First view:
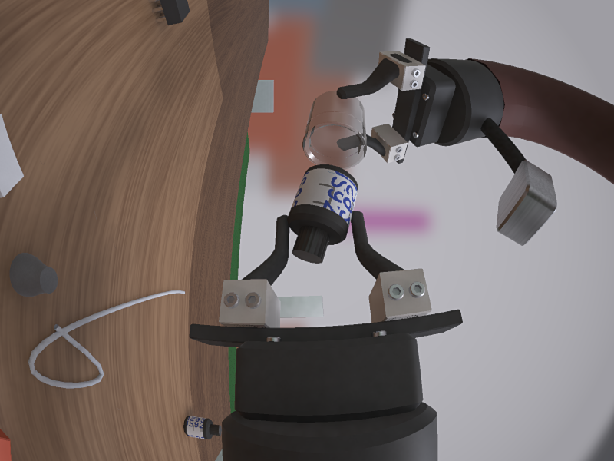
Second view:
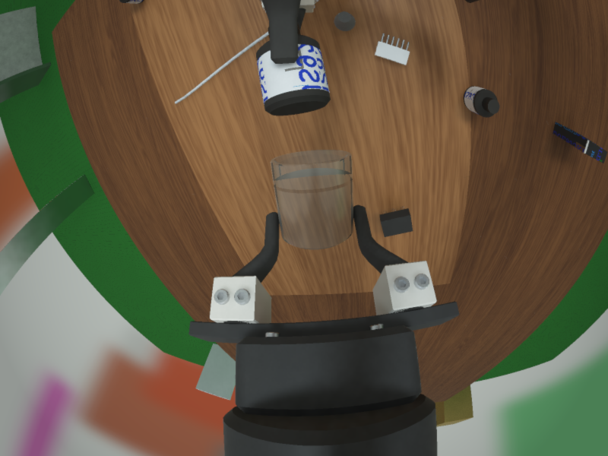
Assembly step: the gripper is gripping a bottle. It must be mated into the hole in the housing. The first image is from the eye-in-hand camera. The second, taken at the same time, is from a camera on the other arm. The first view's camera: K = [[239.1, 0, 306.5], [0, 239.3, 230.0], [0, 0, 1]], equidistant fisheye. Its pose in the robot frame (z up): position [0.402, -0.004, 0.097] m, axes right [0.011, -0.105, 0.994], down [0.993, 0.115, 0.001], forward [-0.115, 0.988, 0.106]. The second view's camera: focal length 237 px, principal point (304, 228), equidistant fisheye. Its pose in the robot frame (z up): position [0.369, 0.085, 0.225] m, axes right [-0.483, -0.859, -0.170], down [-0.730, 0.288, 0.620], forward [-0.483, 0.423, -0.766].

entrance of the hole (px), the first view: (334, 148)
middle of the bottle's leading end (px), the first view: (331, 180)
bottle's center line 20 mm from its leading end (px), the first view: (321, 212)
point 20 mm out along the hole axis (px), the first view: (331, 173)
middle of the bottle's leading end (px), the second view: (298, 108)
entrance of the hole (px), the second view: (310, 155)
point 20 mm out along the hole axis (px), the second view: (306, 112)
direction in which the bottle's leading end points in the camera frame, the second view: [0.17, 0.94, 0.29]
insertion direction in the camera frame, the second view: [0.10, 0.89, 0.45]
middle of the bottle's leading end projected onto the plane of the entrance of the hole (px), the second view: (303, 156)
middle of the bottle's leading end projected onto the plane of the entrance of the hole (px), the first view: (334, 152)

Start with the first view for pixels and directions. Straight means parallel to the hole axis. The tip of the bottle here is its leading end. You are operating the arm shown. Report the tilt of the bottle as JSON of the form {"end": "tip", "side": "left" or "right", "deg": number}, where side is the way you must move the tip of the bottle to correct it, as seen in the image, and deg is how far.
{"end": "tip", "side": "left", "deg": 9}

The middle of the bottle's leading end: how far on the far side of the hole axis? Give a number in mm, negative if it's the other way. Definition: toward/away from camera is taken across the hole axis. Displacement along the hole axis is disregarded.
3.3

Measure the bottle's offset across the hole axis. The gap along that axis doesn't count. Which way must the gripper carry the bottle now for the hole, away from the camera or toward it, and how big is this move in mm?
Toward the camera, 3.3 mm.

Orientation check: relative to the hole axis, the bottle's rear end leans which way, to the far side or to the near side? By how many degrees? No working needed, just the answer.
5 degrees to the far side

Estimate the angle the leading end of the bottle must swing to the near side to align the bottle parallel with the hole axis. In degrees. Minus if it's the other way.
-5
